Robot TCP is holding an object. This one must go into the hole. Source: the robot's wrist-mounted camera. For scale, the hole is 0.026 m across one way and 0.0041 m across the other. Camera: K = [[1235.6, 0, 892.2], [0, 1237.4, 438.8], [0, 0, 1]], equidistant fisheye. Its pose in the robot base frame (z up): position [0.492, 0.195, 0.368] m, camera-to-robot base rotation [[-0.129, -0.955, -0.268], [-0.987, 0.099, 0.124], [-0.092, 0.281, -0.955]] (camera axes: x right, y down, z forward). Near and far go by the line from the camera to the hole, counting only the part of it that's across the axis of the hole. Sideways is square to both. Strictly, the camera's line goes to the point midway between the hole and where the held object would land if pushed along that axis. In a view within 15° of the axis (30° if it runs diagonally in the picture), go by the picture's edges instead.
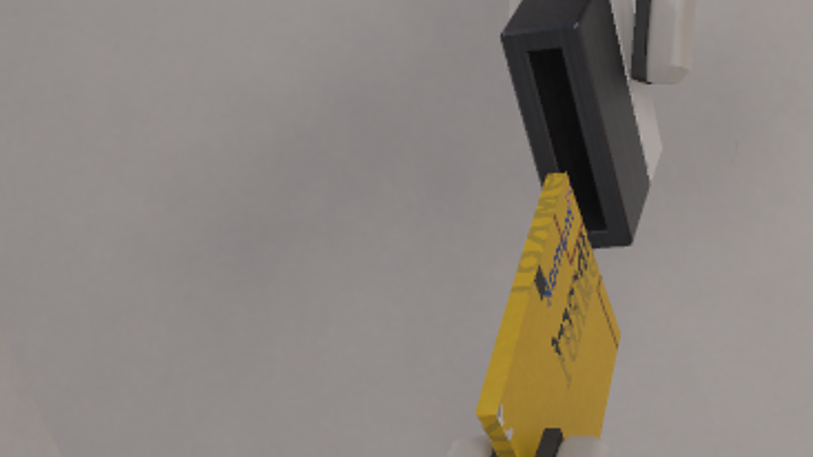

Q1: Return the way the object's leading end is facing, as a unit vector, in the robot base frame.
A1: [0.58, -0.01, -0.82]
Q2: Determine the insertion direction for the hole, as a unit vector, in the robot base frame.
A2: [0.48, 0.00, -0.88]
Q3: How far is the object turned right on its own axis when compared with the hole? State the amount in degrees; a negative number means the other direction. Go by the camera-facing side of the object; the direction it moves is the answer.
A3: 0
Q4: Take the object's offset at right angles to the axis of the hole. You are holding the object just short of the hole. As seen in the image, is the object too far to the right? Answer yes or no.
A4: Yes
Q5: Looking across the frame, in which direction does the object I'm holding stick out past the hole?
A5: To the right.
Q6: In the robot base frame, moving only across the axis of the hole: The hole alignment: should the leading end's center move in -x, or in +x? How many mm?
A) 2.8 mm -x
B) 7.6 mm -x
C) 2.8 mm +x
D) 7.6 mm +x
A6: C
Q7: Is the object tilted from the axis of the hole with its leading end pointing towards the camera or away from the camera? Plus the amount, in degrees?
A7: 5° towards
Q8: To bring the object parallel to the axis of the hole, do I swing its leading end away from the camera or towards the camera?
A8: away
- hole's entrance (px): [567, 145]
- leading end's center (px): [586, 257]
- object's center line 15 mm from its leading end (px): [560, 360]
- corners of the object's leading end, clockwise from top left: [547, 173], [566, 171], [621, 332], [603, 333]
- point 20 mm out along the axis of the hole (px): [526, 242]
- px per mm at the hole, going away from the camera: 6.8
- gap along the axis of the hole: 19.8 mm
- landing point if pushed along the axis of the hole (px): [620, 159]
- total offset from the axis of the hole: 6.7 mm
